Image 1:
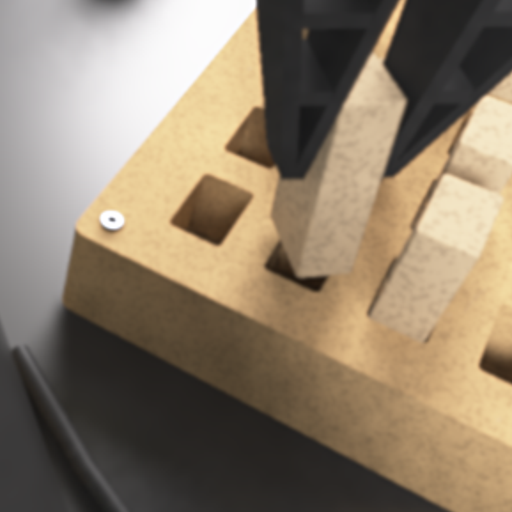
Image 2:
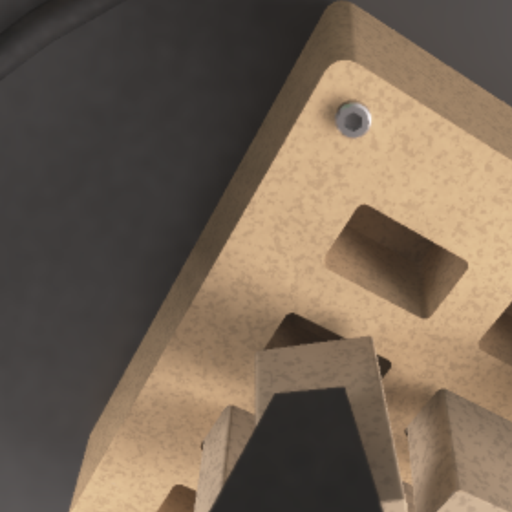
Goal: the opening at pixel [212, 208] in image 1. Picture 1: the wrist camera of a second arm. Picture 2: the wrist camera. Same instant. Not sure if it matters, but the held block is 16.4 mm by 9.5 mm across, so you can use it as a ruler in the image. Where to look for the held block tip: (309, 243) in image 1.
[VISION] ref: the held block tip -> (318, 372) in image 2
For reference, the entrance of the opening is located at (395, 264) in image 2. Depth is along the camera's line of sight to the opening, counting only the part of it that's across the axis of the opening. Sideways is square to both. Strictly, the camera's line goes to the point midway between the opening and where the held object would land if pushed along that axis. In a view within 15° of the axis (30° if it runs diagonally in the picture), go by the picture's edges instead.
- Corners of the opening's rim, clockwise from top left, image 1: (205, 171), (255, 194), (219, 248), (167, 223)
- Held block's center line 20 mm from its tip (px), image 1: (332, 156)
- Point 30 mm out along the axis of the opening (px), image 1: (254, 83)
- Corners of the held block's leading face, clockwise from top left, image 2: (254, 350), (372, 334), (379, 393), (265, 409)
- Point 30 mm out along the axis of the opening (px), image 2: (411, 405)
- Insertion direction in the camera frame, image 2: [-0.02, -0.69, 0.73]
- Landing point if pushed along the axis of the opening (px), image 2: (318, 359)
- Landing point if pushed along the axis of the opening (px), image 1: (303, 255)
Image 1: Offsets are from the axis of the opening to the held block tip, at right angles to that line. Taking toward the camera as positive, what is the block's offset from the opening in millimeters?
3.6 mm
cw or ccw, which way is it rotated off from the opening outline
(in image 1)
ccw
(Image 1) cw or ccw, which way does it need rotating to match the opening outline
cw
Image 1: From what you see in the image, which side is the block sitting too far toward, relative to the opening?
The right
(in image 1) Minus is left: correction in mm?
-18.0 mm
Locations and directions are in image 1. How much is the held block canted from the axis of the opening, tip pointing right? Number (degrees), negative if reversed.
6
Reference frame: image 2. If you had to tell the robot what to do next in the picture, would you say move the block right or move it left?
I'd say move it right.
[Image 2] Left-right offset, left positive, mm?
11.2 mm
